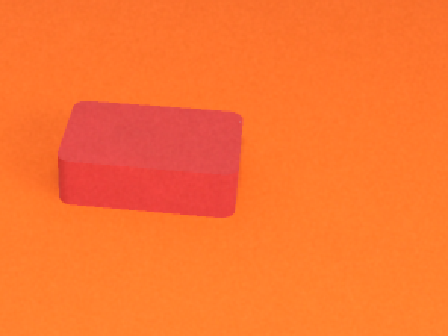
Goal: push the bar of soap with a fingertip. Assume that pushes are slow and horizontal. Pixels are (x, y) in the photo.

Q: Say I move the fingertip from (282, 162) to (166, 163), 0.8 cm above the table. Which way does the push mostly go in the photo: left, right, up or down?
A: left

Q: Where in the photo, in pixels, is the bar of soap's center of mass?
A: (151, 157)

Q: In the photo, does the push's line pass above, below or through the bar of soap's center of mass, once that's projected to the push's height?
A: Through it

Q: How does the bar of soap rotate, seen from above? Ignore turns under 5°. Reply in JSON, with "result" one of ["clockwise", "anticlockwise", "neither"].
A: {"result": "neither"}
